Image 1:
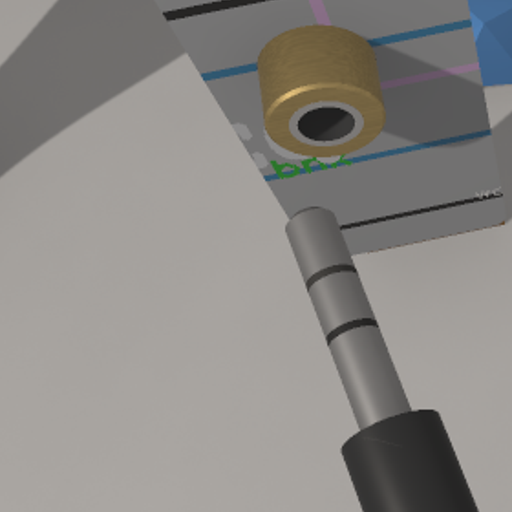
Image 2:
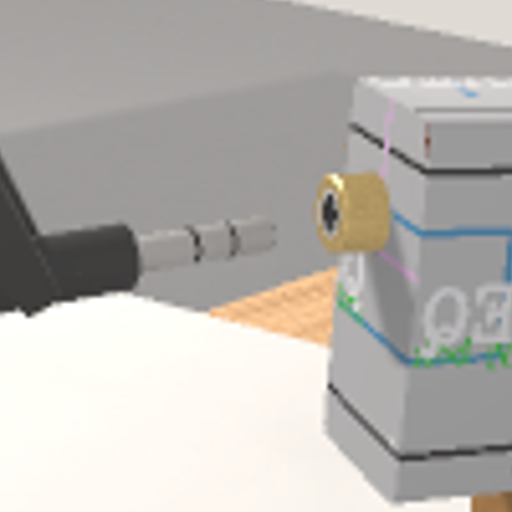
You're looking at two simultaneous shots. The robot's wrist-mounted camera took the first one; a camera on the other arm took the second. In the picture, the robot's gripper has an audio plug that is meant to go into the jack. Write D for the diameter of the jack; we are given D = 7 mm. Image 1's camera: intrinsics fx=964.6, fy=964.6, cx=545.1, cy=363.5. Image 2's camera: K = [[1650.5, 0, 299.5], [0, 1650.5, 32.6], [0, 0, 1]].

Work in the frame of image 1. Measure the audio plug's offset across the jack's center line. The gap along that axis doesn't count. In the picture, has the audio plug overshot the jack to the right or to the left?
It has overshot to the left.

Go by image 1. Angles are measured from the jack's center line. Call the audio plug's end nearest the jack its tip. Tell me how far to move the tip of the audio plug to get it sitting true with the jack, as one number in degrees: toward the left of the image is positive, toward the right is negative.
-11°

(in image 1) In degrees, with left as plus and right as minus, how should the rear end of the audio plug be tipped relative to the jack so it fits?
+11°

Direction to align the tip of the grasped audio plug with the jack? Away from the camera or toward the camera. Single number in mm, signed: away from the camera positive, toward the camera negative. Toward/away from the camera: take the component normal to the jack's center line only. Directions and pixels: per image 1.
-5.8

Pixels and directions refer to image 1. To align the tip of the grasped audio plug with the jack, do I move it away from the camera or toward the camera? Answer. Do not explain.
toward
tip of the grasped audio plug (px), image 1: [307, 217]
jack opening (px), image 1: [326, 124]
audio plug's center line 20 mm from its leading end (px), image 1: [361, 357]
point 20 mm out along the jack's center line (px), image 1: [348, 267]
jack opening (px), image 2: [329, 213]
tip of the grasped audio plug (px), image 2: [271, 233]
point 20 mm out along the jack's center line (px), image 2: [226, 217]
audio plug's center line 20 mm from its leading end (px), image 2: [175, 248]
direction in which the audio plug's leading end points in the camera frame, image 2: [0.84, -0.08, 0.53]
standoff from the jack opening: 9.3 mm
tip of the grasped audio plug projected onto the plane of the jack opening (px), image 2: [317, 231]
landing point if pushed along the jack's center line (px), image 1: [299, 154]

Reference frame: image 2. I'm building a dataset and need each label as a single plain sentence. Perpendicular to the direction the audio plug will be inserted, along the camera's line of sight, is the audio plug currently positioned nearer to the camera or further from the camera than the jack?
It is positioned further from the camera.

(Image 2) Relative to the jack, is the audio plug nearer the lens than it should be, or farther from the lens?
Farther
